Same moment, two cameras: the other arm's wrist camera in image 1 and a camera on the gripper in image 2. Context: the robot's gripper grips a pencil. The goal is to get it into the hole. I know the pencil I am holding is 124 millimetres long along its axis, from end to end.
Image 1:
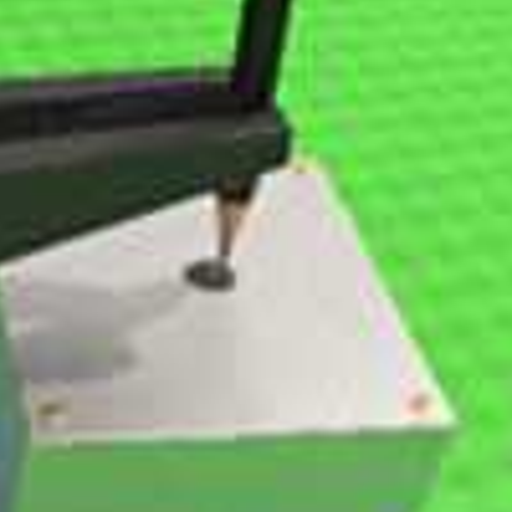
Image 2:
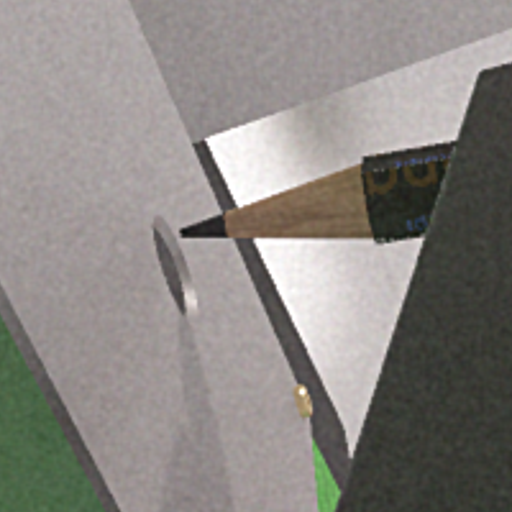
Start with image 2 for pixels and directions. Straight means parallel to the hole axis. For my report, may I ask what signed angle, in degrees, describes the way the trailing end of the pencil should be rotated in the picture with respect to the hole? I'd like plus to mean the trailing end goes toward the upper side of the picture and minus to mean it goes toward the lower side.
+10°
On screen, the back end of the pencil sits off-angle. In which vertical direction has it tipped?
Down
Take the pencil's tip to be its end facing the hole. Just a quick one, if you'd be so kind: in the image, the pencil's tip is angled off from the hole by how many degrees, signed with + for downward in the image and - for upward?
-10°
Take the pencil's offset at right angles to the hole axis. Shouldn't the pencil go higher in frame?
No
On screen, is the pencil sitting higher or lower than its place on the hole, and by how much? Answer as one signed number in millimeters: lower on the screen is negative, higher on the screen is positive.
+3 mm
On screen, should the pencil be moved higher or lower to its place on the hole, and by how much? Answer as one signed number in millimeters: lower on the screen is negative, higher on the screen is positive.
-3 mm
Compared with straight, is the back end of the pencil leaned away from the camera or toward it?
Toward the camera
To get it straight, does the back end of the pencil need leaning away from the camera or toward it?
Away from the camera
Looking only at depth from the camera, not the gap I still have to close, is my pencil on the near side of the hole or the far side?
It's on the far side.
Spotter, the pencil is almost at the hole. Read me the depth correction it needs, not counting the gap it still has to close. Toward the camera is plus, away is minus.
+2 mm
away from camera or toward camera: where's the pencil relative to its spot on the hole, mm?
away from camera, 2 mm
